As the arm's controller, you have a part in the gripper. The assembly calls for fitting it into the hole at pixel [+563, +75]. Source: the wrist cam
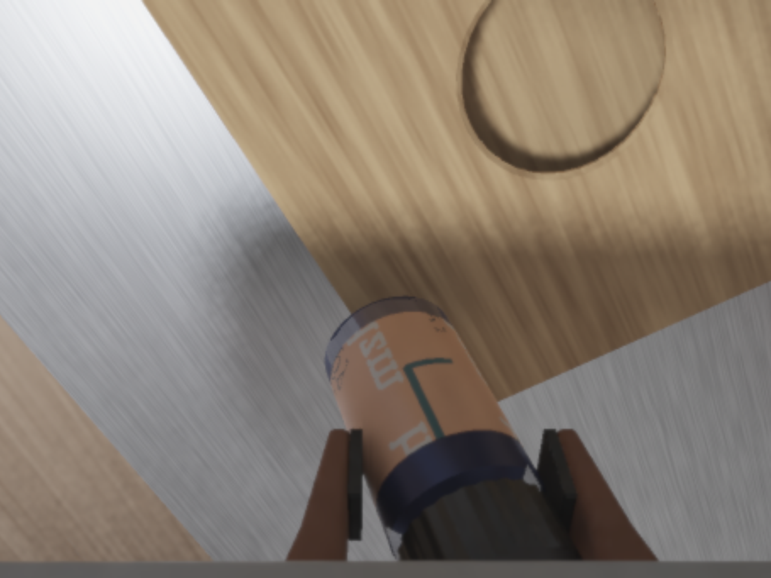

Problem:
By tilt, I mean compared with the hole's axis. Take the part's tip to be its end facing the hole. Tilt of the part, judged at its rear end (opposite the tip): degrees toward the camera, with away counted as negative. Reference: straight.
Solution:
-13.9°

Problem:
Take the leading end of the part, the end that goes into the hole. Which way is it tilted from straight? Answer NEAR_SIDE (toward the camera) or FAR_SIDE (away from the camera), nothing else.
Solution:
NEAR_SIDE

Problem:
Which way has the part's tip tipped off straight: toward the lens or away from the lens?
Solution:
Toward the lens, by 13.9°.

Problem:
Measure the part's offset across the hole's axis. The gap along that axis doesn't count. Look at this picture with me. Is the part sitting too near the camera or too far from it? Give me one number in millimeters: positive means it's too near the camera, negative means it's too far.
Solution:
-34.5 mm

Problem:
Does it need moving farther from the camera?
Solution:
No.

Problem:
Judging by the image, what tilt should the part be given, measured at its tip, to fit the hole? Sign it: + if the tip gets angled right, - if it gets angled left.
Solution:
12.2°

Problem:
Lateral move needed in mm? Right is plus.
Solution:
43.8 mm

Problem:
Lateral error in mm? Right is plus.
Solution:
-43.8 mm
